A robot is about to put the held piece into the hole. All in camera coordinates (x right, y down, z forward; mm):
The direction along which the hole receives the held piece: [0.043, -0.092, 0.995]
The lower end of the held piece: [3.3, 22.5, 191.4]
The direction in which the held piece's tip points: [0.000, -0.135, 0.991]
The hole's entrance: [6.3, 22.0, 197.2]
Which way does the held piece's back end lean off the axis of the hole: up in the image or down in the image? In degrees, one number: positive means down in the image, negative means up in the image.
2.5
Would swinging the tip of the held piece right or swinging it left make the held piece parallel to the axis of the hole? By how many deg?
right, 2.4 degrees
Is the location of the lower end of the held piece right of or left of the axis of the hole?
left
